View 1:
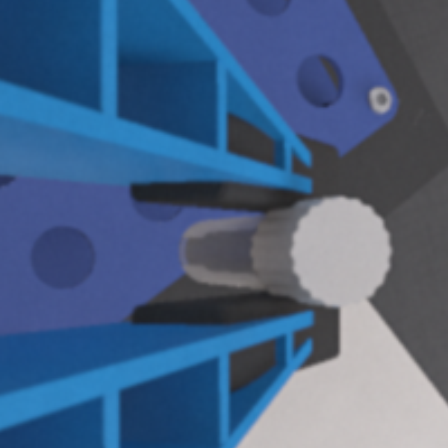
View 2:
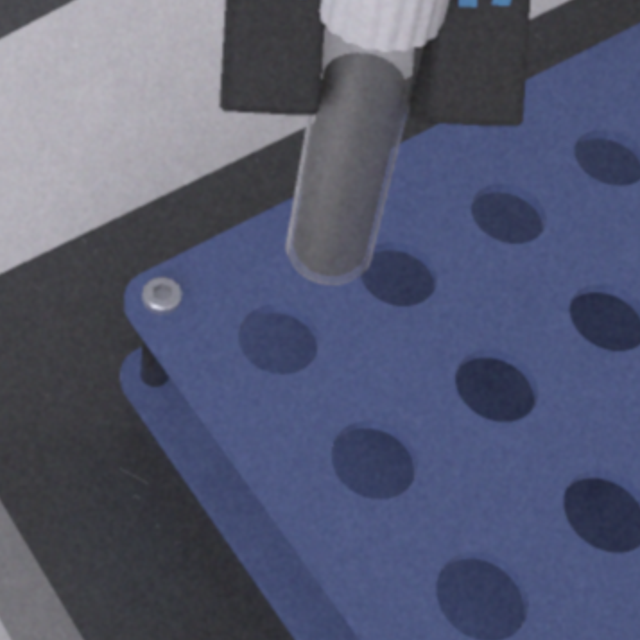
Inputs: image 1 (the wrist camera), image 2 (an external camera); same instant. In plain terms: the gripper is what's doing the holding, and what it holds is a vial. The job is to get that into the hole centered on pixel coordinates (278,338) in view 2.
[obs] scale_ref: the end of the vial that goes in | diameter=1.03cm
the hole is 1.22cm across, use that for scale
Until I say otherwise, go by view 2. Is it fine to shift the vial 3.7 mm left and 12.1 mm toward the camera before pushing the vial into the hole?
No. That move goes the wrong way. Swing the vial's tail end 5.3° toward the camera, pivoting on its tip. Shift the vial 3.7 mm left and 12.1 mm away from the camera. Then push it straight in.
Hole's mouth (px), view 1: (63, 257)
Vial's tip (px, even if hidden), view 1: (207, 251)
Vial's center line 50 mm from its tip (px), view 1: (336, 251)
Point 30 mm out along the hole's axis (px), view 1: (112, 257)
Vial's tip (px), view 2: (327, 255)
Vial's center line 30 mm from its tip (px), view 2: (366, 70)
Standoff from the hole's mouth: 39.9 mm
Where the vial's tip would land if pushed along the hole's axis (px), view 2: (287, 414)
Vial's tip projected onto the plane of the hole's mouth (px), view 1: (127, 252)
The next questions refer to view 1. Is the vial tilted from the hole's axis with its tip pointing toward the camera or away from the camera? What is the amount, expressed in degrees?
Away, 5.5°
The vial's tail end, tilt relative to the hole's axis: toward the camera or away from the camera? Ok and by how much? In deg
Toward, 5.5°
